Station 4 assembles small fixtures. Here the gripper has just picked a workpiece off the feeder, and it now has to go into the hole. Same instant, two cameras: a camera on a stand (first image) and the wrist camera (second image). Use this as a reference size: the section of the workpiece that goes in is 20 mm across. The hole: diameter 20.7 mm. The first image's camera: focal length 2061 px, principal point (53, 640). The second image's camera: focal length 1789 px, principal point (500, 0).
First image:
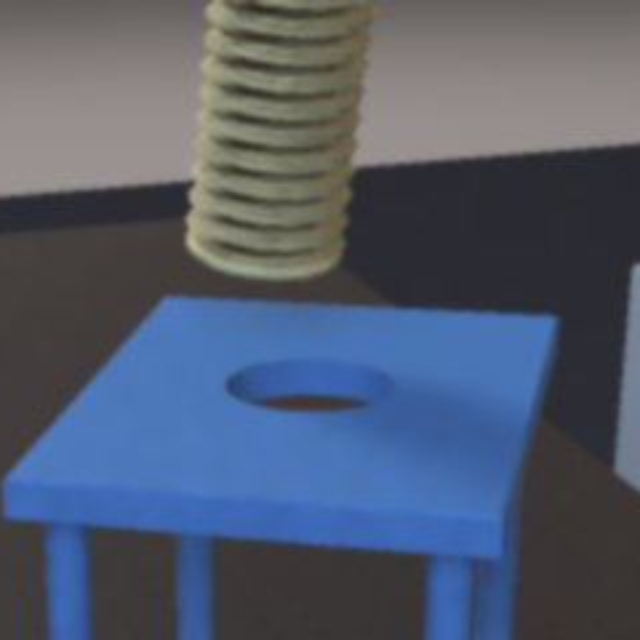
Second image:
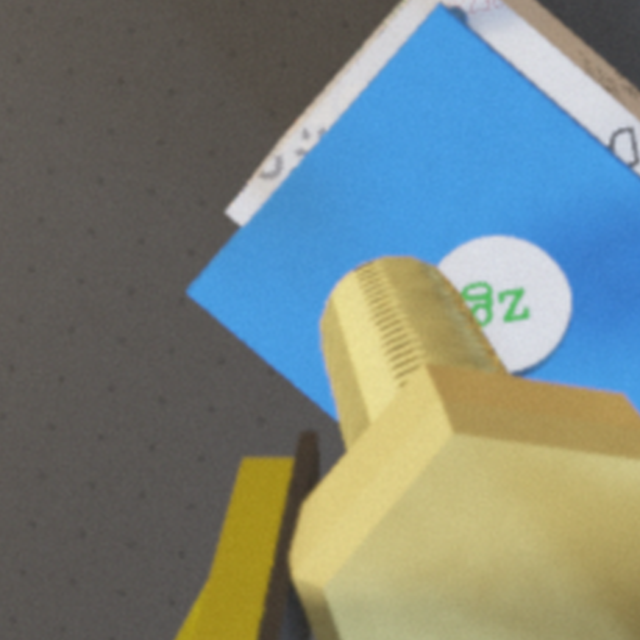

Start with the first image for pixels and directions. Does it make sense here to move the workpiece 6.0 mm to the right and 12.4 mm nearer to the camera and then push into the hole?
Not yet. Tilt the workpiece's tail end 6 deg to the left and 8 deg further from the camera, pivoting on its leading end. Then make that move, and push it straight in.
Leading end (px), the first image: (263, 250)
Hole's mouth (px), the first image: (309, 384)
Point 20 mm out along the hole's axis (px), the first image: (313, 221)
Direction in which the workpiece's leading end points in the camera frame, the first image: [-0.05, 0.83, 0.55]
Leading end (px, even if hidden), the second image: (393, 326)
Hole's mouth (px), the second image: (497, 309)
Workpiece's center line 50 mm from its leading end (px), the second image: (443, 442)
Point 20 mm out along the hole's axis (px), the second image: (497, 349)
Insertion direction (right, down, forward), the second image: [0.00, -0.08, 1.00]
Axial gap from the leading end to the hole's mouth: 13.3 mm
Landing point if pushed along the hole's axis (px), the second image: (399, 301)
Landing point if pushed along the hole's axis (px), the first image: (262, 353)
